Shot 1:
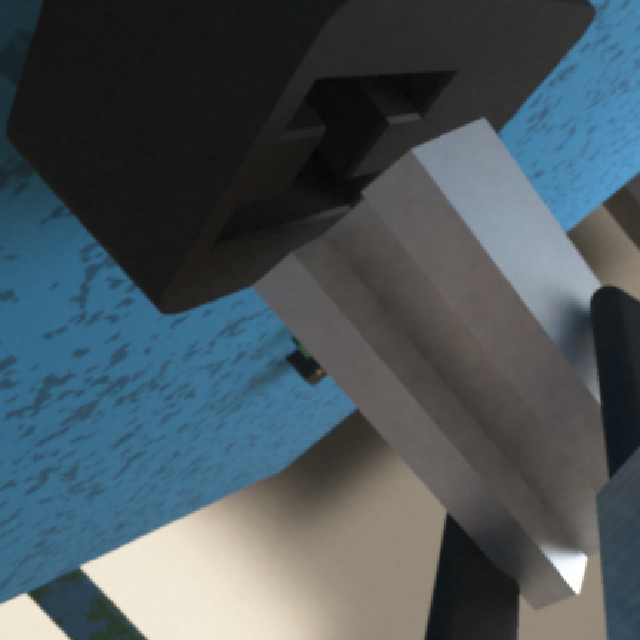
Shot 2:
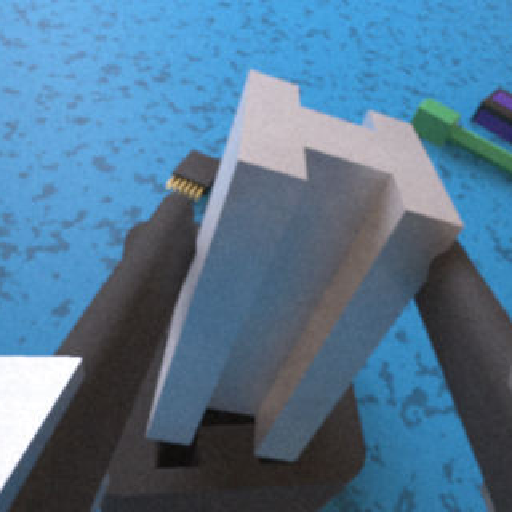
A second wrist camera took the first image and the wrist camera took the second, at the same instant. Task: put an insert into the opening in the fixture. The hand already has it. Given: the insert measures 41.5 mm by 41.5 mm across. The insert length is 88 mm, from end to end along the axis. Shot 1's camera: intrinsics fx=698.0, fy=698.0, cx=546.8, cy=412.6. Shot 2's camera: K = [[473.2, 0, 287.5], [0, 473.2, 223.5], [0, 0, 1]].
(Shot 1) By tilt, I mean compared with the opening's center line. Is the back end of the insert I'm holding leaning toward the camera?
No.

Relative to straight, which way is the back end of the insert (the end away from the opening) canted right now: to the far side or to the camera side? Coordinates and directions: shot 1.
Far side

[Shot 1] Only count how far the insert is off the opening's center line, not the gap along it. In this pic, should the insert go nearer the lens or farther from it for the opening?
Farther

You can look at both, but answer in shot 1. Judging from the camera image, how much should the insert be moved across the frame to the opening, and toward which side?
0.9 mm toward the left

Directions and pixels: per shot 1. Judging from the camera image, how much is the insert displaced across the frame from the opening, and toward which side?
0.9 mm toward the right

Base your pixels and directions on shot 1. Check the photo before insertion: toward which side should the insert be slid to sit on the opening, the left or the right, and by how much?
The left, 0.9 mm
